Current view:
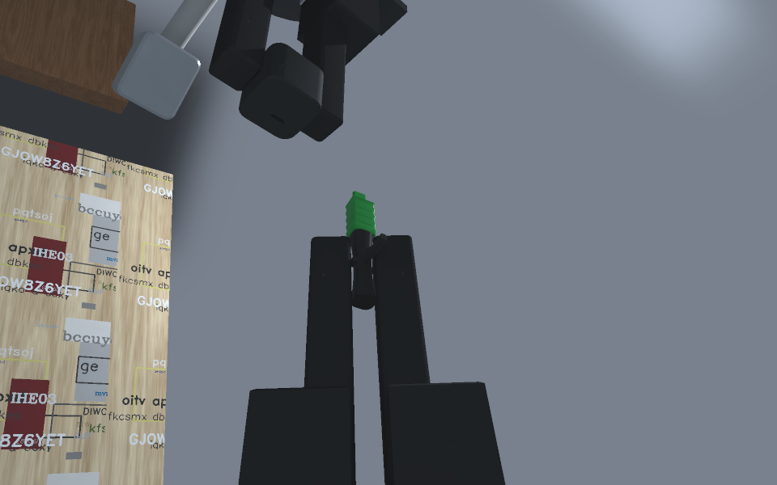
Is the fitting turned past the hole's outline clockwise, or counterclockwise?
counterclockwise
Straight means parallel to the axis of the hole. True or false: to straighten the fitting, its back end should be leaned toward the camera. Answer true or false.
false
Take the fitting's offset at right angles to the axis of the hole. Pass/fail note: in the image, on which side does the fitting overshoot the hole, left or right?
Right
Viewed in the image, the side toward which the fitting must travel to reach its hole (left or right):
Left
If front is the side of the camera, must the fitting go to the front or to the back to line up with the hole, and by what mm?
To the front, 18.0 mm.
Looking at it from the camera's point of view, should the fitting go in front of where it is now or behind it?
front
